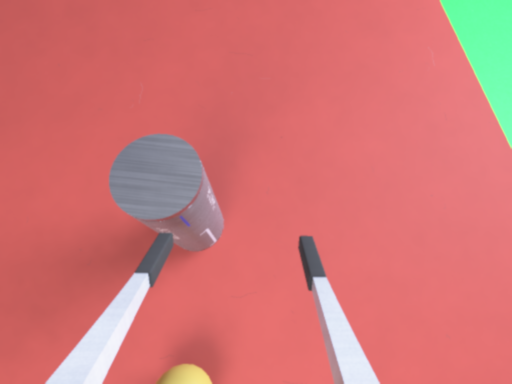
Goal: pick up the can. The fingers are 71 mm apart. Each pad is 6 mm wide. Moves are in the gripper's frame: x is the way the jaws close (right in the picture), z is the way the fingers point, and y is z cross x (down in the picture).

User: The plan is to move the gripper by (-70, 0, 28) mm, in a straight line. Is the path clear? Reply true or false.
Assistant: false

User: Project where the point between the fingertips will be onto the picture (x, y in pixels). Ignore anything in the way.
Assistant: (133, 215)

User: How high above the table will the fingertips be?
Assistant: 102 mm

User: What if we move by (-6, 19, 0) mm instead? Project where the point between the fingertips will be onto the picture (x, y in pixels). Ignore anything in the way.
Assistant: (226, 269)

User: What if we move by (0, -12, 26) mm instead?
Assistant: (238, 203)
